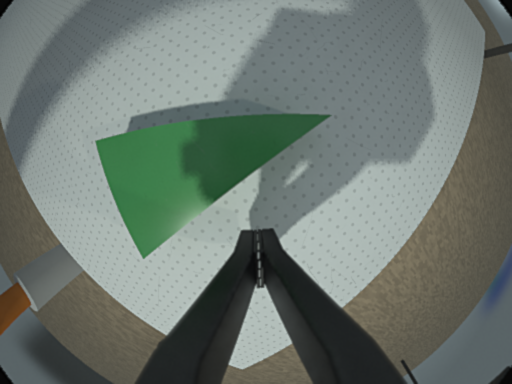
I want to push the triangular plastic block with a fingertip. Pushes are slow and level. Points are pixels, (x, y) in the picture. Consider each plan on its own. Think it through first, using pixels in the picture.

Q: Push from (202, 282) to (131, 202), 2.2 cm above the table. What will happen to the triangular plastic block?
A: Center of mass: (181, 170)
Looking along the push, its line passes 3.4 cm left of the center of mass.
Pushing on the left turns it clockwise.
Answer: It slides, and turns clockwise by about 35° (seen from above).

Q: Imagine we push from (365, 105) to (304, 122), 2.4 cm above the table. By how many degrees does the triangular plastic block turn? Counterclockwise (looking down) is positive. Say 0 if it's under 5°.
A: Center of mass: (181, 170)
Looking along the push, its line passes 0.1 cm right of the center of mass.
That leaves almost no lever to turn it.
Answer: 0

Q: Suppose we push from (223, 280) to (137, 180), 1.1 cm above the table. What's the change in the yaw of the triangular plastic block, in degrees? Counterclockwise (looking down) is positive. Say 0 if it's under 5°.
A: Center of mass: (181, 170)
Looking along the push, its line passes 2.8 cm left of the center of mass.
Pushing on the left turns it clockwise.
Answer: -47

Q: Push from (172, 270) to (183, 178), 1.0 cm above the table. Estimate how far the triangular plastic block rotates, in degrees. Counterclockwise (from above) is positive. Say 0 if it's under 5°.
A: Center of mass: (181, 170)
Looking along the push, its line passes 0.1 cm right of the center of mass.
The fingertip meets that side 52° from head-on, so it slides along it, and the force ends up left of the center of mass.
That turns it clockwise.
Answer: -27

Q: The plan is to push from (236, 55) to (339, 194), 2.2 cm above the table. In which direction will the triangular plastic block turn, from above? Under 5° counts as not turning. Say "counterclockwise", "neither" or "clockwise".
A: Center of mass: (181, 170)
Looking along the push, its line passes 5.9 cm left of the center of mass.
Pushing on the left turns it clockwise.
Answer: clockwise

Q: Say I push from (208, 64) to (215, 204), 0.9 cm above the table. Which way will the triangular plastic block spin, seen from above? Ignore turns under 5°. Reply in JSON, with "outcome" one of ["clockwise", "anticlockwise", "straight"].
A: Center of mass: (181, 170)
Looking along the push, its line passes 1.6 cm left of the center of mass.
Pushing on the left turns it clockwise.
Answer: {"outcome": "clockwise"}

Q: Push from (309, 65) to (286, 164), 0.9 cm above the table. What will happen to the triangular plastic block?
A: Center of mass: (181, 170)
Looking along the push, its line passes 5.4 cm left of the center of mass.
Pushing on the left turns it clockwise.
Answer: It slides, and turns clockwise by about 25° (seen from above).
